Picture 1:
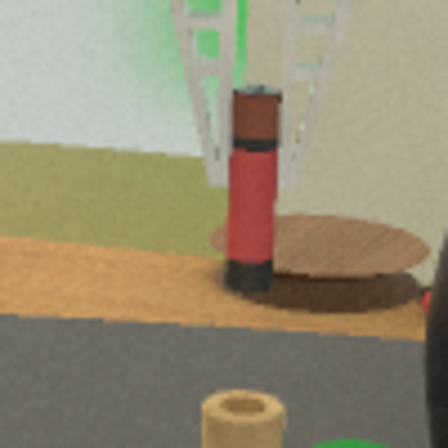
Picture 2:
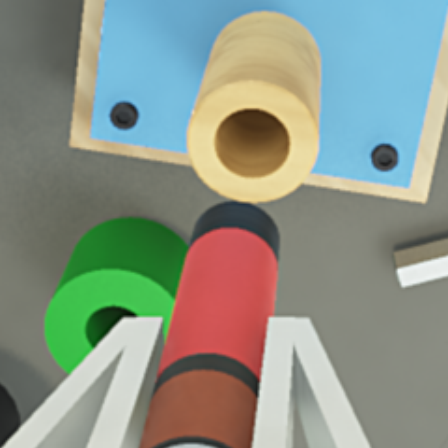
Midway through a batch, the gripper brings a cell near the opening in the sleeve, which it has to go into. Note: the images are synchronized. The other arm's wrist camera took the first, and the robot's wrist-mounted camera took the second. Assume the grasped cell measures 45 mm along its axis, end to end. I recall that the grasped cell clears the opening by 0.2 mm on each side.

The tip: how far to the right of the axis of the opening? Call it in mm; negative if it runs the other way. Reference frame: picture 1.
0.0
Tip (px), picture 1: [248, 286]
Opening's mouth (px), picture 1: [243, 405]
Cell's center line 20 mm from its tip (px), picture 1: [252, 198]
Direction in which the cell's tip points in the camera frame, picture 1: [-0.04, 0.89, 0.46]
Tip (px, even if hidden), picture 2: [236, 239]
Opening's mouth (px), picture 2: [252, 143]
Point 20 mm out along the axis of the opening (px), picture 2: [241, 207]
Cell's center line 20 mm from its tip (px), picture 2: [220, 332]
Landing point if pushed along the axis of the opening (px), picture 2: [252, 144]
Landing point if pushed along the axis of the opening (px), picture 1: [243, 405]
